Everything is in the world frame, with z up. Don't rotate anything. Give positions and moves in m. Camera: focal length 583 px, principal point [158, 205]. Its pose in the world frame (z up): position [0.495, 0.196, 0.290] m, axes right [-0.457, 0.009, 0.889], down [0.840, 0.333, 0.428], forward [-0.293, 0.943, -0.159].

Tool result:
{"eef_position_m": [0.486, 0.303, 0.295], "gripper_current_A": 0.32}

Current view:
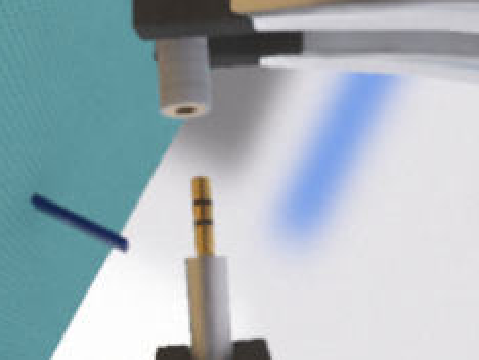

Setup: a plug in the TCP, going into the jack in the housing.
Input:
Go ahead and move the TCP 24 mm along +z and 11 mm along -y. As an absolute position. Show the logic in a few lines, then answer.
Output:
Now at [0.486, 0.303, 0.295]
Move by [0.000, -0.011, 0.024]
x: 0.486 + 0.000 = 0.486
y: 0.303 - 0.011 = 0.292
z: 0.295 + 0.024 = 0.319
=> [0.486, 0.292, 0.319]
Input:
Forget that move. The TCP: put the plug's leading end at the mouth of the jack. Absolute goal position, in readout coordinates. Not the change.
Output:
[0.479, 0.295, 0.288]
